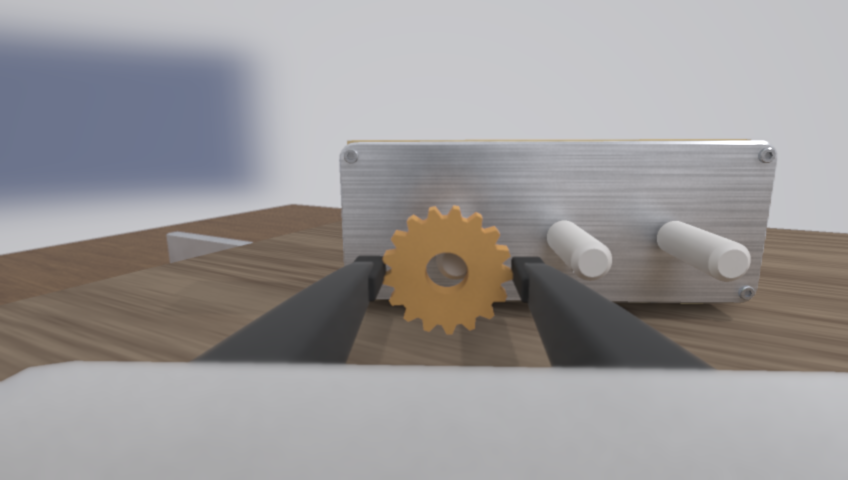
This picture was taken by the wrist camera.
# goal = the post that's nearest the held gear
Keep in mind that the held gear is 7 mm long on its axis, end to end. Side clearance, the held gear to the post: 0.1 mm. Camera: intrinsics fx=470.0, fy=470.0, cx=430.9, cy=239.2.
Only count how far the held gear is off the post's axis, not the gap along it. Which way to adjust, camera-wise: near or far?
Near.

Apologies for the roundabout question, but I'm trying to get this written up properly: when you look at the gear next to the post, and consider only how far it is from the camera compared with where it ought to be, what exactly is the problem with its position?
It's too far from the camera

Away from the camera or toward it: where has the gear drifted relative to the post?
Away from it

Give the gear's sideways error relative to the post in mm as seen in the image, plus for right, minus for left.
-3.2 mm
